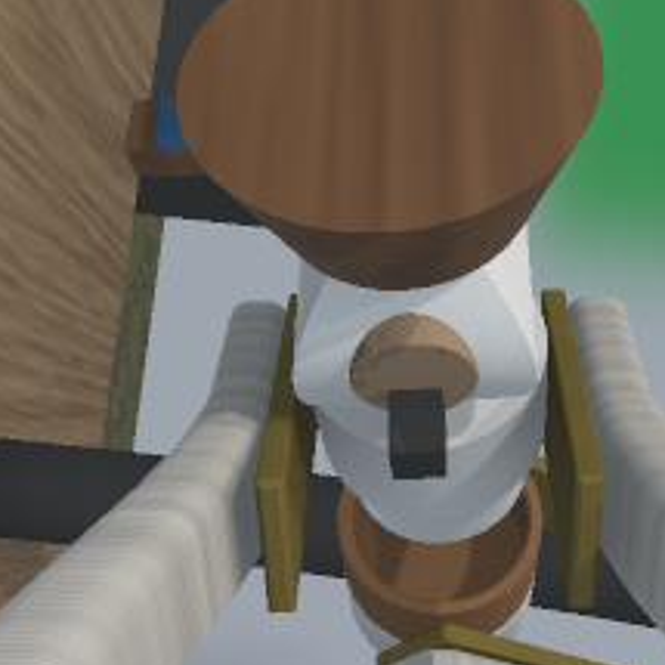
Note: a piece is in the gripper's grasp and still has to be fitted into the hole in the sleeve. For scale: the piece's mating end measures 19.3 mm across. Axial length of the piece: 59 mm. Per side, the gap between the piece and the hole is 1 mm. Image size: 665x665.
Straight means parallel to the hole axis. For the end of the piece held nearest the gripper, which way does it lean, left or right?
left

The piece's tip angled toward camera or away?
toward

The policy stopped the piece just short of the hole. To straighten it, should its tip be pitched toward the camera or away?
Its tip should be pitched away from the camera.

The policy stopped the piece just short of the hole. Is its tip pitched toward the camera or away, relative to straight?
Its tip is pitched toward the camera.
